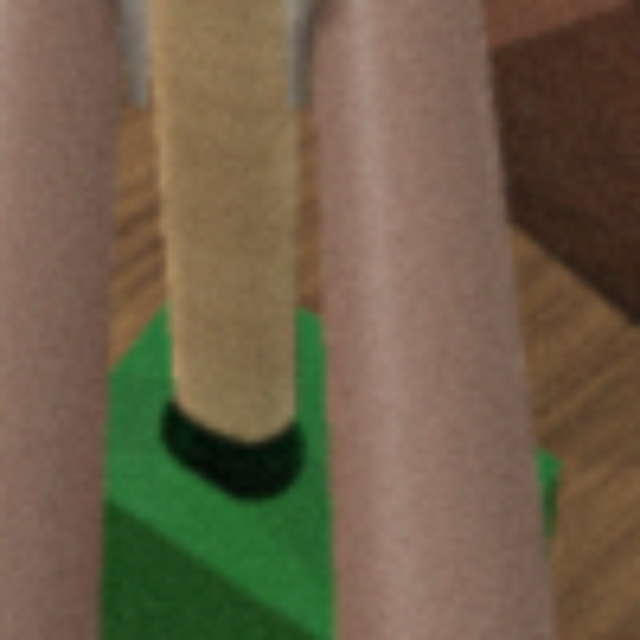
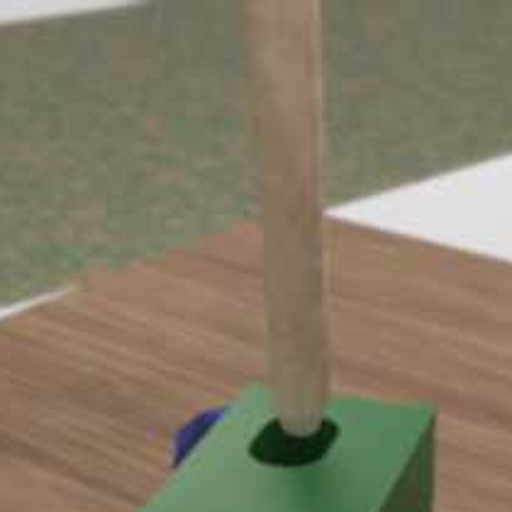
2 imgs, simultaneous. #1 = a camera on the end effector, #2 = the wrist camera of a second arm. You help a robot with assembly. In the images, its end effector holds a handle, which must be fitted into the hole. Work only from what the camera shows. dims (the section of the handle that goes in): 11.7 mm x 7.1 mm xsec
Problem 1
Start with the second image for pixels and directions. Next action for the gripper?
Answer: Roll the handle 15 degrees clockwise, as seen from its tail end. Then guide it straight in.
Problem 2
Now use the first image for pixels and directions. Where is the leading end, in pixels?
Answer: (236, 415)
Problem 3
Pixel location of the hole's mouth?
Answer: (233, 438)
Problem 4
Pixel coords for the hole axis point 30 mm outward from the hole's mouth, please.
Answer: (221, 262)
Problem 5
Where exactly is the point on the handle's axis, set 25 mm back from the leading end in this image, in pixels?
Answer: (232, 272)
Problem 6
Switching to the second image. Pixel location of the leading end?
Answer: (302, 422)
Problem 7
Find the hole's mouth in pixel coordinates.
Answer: (294, 439)
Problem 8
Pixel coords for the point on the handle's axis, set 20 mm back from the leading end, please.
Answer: (295, 271)
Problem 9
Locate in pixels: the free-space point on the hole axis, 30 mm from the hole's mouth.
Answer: (285, 206)
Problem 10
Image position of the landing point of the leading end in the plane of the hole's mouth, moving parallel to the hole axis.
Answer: (302, 439)
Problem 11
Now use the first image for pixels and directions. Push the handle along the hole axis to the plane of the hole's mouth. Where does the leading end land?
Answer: (237, 428)
